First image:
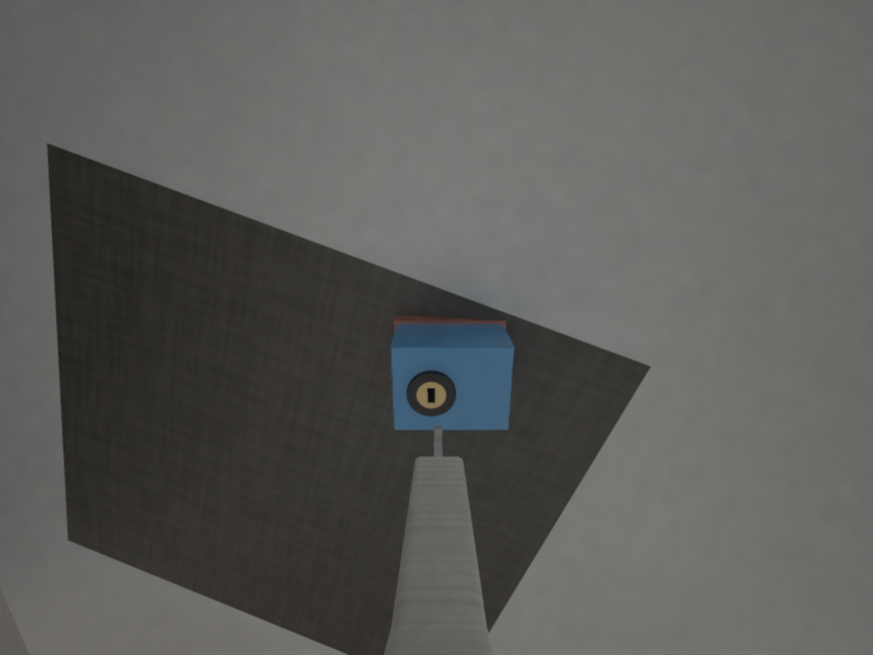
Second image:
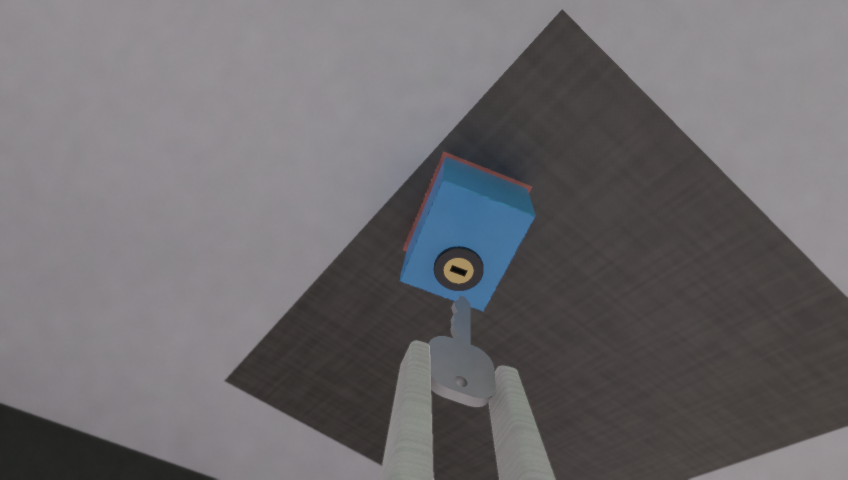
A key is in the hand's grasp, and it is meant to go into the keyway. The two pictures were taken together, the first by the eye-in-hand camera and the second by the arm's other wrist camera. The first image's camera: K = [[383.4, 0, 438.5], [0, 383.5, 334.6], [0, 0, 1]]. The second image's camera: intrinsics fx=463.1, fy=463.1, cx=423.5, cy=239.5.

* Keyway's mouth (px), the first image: [431, 395]
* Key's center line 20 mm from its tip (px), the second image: [460, 333]
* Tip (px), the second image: [461, 298]

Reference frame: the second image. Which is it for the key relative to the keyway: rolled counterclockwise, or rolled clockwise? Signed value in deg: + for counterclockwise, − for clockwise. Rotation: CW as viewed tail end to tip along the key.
0
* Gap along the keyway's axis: 24.2 mm
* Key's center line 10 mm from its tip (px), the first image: [438, 444]
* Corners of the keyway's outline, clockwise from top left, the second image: [452, 264], [467, 270], [464, 276], [449, 270]
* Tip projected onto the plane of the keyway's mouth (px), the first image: [438, 396]
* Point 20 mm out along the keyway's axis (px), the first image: [430, 421]
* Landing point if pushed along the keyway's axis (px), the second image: [461, 265]

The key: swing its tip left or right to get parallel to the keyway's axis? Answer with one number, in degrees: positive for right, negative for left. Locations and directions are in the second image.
0
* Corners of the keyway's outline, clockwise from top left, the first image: [427, 387], [435, 387], [435, 402], [427, 402]

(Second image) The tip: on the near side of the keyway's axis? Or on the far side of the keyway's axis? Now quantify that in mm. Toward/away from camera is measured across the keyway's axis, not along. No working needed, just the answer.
Near side, 2.6 mm

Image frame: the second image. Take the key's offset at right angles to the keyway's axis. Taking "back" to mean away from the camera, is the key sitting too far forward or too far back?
too far forward
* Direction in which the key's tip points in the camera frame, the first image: [0.00, -0.33, 0.94]
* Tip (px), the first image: [438, 428]
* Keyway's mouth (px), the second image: [458, 270]

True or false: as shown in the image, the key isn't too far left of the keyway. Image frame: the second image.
True

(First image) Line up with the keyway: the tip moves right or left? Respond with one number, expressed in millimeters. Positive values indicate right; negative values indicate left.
-2.9
